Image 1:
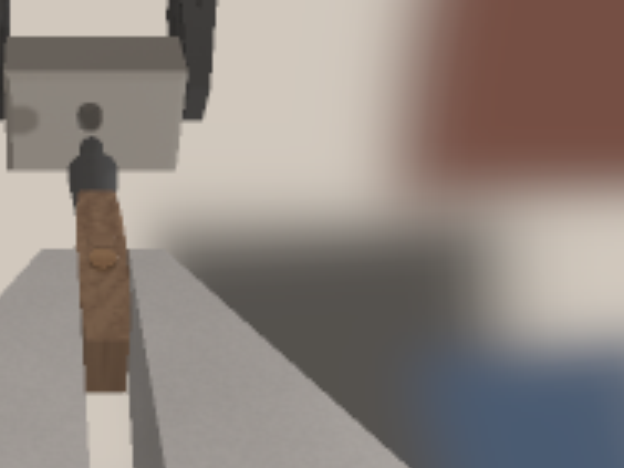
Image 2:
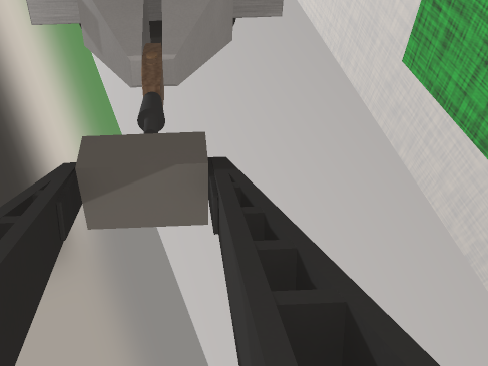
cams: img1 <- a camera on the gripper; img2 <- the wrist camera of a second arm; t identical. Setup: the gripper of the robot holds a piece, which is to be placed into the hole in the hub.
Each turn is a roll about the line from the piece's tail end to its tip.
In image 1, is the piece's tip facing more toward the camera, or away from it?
away

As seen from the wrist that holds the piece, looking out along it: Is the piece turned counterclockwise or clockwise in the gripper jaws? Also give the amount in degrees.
0°

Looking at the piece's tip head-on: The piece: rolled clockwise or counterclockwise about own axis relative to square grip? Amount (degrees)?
0°
